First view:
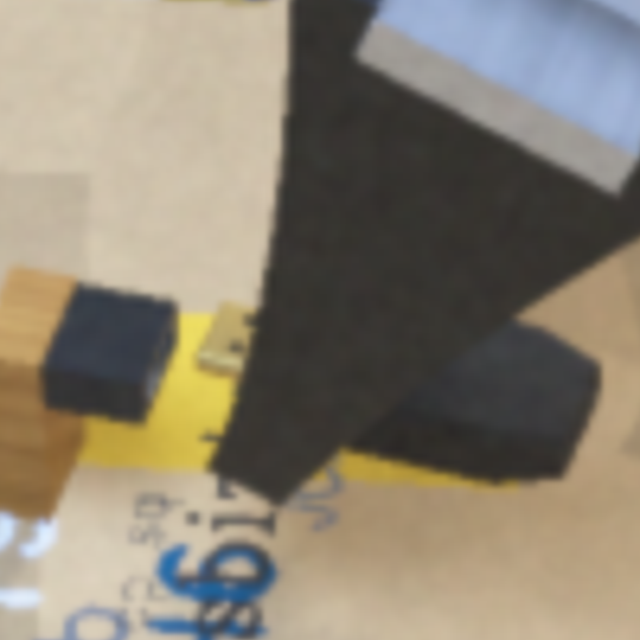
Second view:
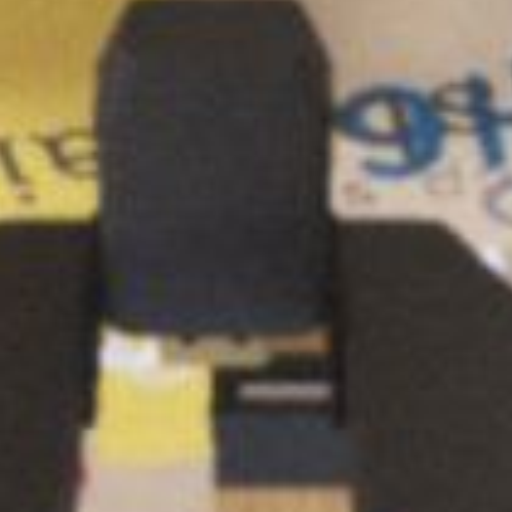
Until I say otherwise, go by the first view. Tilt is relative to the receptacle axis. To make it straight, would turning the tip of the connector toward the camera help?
Yes
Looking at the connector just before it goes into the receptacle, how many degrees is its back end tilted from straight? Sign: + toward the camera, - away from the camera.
+3°
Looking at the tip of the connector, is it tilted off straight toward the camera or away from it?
Away
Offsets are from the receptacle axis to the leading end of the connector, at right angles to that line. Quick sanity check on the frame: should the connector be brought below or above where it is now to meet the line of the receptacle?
Below
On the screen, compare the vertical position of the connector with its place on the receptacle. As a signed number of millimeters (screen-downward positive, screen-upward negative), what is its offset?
-3.3 mm
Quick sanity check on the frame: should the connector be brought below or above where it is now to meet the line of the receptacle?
Below
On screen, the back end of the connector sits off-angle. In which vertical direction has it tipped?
Down
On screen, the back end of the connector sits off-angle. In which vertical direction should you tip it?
Up
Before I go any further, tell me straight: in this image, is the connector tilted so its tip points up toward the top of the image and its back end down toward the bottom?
Yes
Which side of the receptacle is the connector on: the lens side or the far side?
the far side
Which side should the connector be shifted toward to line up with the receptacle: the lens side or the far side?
the lens side
